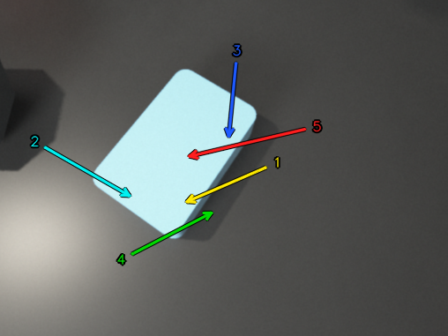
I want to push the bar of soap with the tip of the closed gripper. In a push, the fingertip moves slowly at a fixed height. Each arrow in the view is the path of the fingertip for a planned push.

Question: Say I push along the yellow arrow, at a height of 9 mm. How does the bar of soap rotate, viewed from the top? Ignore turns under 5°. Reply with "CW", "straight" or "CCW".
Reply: CW
